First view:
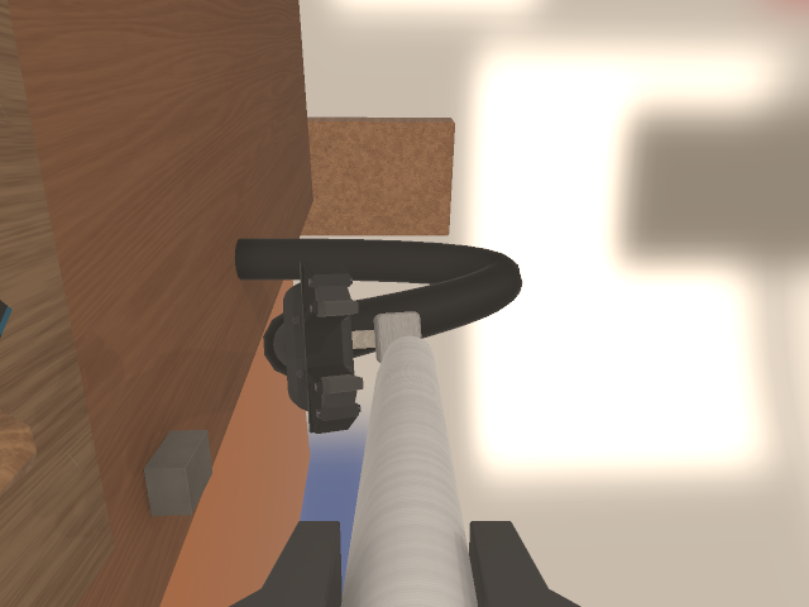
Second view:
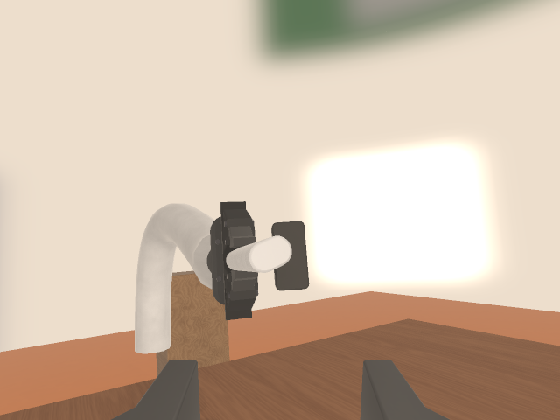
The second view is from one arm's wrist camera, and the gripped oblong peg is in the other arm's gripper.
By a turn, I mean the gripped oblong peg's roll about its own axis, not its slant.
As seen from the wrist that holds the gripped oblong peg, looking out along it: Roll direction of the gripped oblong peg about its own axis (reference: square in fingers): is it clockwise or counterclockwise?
Clockwise
